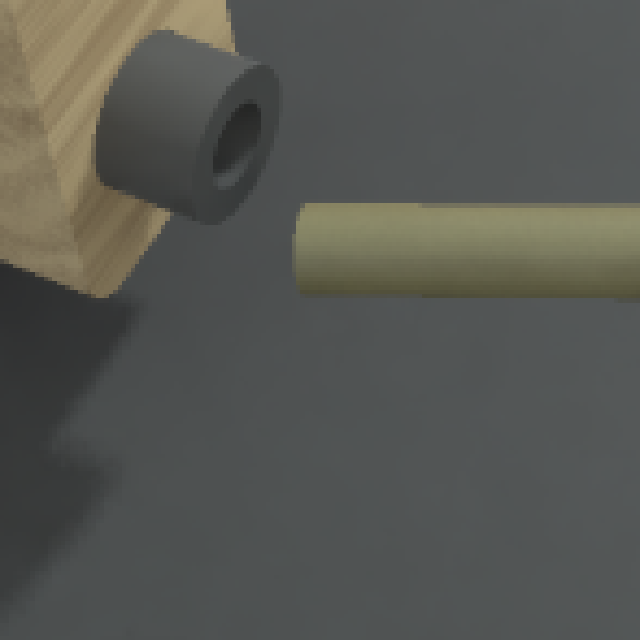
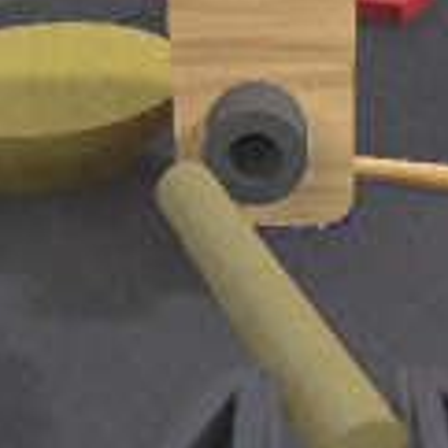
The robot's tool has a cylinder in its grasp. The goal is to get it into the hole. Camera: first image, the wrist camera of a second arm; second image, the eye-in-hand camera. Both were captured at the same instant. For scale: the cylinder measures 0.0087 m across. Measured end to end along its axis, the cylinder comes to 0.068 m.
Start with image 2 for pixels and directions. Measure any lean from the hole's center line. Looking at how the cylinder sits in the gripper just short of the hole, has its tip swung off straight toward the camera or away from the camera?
Its tip has swung 8° away from the camera.

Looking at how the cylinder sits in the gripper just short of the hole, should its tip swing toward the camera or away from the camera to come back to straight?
Its tip should swing 8° toward the camera.

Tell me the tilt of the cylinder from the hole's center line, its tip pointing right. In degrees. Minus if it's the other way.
-19

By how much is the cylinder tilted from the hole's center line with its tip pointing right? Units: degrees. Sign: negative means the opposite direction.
-19
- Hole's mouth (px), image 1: (236, 145)
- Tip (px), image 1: (306, 249)
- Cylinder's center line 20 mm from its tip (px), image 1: (510, 251)
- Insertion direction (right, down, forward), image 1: [-0.89, -0.26, 0.37]
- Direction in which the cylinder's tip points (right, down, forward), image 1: [-0.98, 0.03, 0.19]
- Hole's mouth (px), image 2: (254, 159)
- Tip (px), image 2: (185, 189)
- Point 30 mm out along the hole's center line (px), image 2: (248, 262)
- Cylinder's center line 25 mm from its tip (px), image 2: (235, 262)
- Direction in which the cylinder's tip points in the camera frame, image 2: [-0.33, -0.25, 0.91]
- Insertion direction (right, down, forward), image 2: [0.00, -0.36, 0.93]
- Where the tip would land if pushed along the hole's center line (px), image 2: (192, 146)
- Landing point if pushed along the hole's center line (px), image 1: (182, 202)
